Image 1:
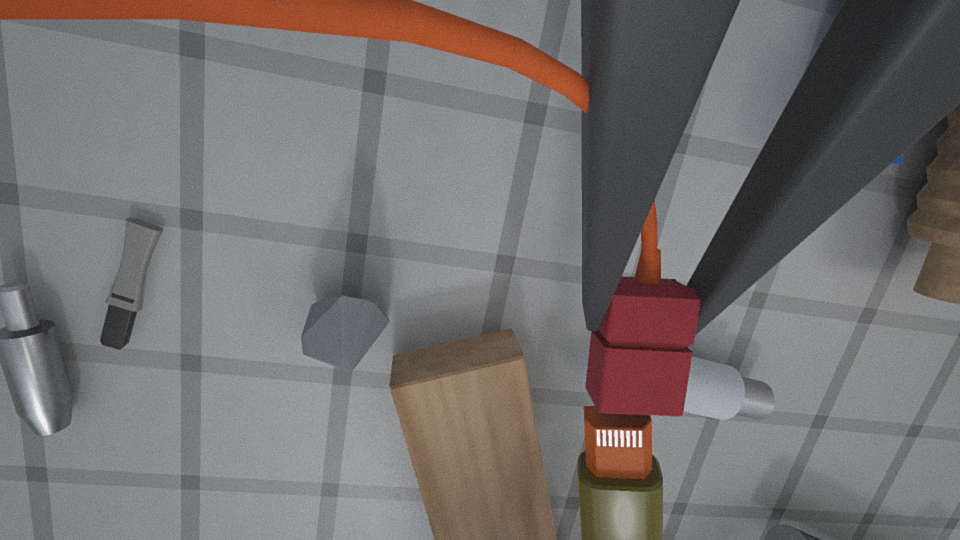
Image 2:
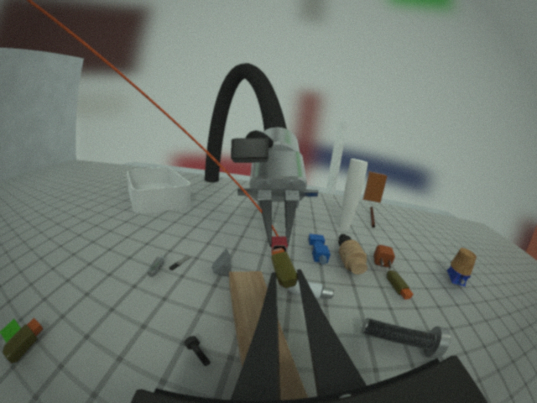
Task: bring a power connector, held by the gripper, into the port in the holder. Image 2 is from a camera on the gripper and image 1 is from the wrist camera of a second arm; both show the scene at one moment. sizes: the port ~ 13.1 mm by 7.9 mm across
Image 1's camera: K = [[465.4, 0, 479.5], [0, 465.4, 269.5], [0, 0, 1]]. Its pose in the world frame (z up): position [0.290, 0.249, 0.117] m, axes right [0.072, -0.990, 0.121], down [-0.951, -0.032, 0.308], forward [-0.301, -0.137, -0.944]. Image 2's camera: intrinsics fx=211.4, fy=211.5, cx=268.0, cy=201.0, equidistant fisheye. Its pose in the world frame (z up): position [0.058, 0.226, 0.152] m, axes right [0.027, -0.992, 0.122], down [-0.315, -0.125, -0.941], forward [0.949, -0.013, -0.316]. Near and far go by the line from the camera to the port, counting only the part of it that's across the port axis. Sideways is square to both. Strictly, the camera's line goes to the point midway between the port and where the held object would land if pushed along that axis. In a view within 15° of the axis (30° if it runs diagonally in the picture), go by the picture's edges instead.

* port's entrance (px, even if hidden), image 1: (631, 402)

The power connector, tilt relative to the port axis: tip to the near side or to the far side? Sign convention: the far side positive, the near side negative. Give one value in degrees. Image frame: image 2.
-5

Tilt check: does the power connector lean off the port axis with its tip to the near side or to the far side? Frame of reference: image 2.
near side

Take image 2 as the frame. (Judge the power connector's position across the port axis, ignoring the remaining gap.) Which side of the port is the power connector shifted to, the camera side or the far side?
The far side, 0.9 mm.

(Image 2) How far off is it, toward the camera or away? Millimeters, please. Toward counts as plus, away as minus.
-0.9 mm
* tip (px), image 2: (277, 252)

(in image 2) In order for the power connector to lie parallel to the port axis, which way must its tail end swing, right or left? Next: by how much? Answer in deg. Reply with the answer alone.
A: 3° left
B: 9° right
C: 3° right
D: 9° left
D

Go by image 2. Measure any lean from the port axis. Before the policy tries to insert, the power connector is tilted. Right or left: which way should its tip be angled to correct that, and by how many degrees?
Right, 9 degrees
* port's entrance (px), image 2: (279, 249)
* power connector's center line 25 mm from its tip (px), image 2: (282, 265)

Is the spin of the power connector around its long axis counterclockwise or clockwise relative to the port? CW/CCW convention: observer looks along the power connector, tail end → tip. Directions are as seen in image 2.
counterclockwise

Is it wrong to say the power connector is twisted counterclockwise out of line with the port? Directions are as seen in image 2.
No

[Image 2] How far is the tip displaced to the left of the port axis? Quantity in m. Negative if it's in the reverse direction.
+0.0021

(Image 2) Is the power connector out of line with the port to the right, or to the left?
left
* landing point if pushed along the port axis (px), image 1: (619, 398)
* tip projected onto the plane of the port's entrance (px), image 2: (277, 250)
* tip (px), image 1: (617, 416)
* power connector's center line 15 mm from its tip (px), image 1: (618, 480)
